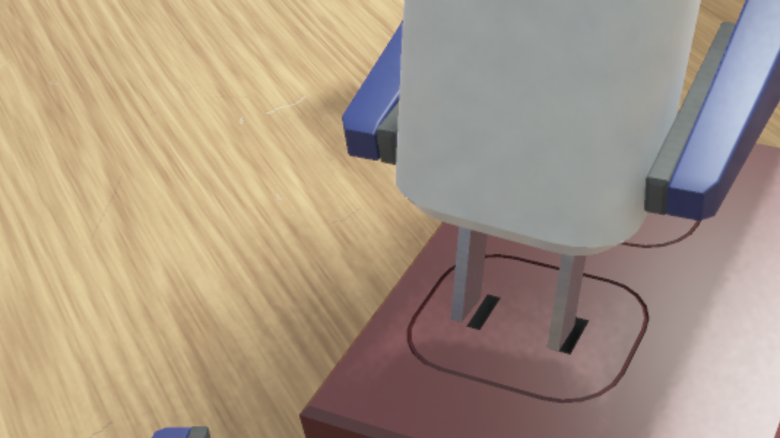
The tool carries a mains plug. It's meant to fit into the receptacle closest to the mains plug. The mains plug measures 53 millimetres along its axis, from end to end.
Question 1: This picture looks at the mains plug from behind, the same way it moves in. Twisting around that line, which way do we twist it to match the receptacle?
Clockwise.
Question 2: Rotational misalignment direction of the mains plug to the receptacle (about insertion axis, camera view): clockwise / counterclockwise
counterclockwise
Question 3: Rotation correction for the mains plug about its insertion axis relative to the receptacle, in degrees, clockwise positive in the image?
+3
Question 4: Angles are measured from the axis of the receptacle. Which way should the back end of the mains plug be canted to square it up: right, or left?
It should be canted left.
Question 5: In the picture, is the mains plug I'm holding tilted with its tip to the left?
Yes
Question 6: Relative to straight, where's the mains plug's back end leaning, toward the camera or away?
It's leaning away from the camera.
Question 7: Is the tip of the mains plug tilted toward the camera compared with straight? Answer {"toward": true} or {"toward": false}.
{"toward": true}
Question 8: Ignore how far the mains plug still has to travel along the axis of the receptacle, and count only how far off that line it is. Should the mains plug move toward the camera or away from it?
away
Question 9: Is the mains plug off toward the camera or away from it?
toward
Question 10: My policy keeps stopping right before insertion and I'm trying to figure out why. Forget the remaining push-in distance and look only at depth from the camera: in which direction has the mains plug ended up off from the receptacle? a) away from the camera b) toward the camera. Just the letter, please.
b
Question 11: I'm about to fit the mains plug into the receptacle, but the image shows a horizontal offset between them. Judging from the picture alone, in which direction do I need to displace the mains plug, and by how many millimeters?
Right, 1.9 mm.
